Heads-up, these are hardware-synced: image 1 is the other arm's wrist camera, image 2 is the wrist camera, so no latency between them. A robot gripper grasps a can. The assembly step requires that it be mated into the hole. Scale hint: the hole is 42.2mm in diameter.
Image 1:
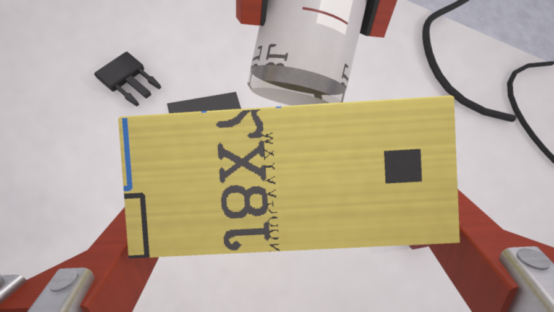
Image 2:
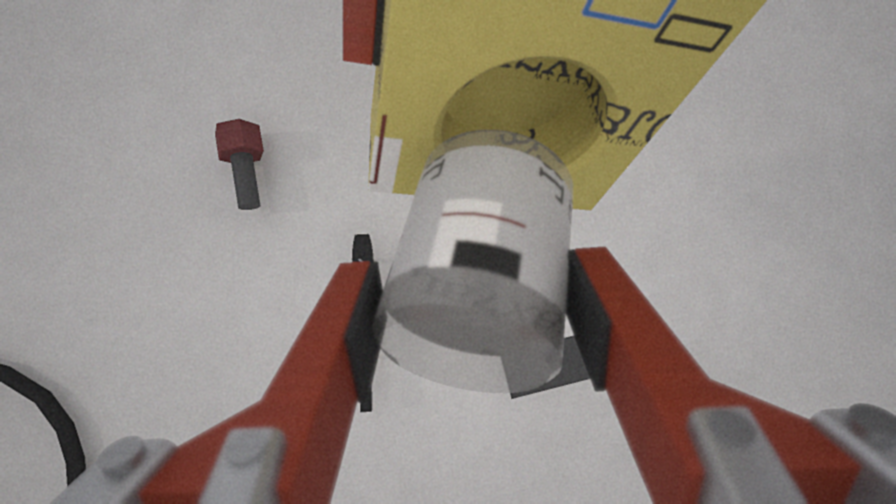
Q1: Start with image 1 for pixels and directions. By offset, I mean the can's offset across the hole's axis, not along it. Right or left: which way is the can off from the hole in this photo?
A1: It's off to the right.
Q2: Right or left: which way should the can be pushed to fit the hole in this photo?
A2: It should be pushed to the left.
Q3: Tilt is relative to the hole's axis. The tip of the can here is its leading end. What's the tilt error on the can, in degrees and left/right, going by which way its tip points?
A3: 16° left
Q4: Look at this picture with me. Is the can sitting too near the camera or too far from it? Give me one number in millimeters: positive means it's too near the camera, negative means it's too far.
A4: -8.6 mm
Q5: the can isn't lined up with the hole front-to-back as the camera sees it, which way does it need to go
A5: forward, toward the camera
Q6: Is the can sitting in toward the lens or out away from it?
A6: out
